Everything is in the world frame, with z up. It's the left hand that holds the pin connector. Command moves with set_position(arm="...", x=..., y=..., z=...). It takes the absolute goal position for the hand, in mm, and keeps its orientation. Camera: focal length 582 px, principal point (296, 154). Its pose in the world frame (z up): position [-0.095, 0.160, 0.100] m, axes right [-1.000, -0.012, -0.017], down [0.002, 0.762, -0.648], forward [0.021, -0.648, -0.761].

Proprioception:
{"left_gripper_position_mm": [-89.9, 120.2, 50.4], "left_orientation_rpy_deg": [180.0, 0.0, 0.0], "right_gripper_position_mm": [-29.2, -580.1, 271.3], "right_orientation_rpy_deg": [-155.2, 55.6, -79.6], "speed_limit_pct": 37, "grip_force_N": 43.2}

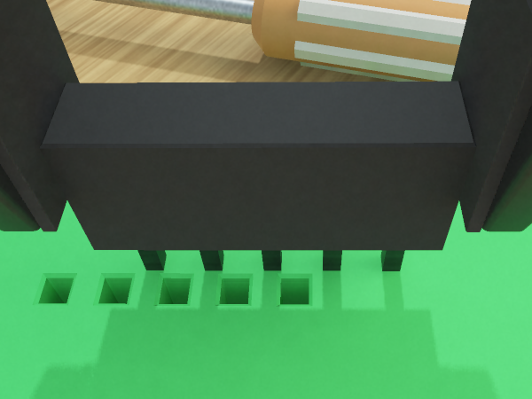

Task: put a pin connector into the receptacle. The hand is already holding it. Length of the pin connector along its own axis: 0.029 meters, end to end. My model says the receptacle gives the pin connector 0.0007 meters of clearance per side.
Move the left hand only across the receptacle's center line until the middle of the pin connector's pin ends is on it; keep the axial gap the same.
set_position(arm="left", x=-76.9, y=124.1, z=50.4)
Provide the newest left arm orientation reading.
[180.0, 0.0, 0.0]
